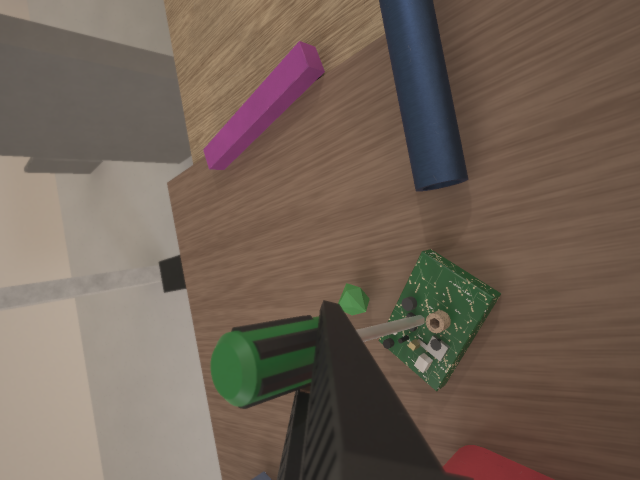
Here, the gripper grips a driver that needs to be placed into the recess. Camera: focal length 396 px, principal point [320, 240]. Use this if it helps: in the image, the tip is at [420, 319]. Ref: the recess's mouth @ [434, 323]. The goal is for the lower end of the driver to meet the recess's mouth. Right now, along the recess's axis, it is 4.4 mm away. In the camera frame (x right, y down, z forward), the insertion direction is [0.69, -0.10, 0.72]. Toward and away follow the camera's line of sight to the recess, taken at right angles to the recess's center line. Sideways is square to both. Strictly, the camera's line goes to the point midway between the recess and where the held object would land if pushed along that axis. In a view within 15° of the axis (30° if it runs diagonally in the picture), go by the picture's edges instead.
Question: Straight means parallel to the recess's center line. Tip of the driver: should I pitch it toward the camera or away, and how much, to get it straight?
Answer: Toward, 4.8°
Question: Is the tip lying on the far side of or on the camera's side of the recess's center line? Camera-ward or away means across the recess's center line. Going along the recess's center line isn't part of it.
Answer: Far side
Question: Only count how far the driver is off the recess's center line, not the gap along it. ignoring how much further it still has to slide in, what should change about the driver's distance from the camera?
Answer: make it closer
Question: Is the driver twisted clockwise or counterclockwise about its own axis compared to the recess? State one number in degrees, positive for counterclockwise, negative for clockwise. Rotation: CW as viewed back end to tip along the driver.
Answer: 1.7
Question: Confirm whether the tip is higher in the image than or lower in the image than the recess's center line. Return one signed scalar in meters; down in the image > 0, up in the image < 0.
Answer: -0.005
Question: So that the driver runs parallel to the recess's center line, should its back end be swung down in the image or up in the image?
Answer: Down
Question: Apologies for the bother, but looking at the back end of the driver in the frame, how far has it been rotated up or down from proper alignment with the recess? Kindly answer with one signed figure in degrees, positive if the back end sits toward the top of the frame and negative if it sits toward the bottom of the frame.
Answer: +5.1°
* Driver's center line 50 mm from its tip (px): [367, 333]
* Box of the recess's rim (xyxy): [429, 318, 439, 328]
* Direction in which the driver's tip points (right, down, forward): [0.67, 0.02, 0.74]
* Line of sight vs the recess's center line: 32.2°
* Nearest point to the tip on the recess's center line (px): [430, 325]
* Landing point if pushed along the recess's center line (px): [424, 318]
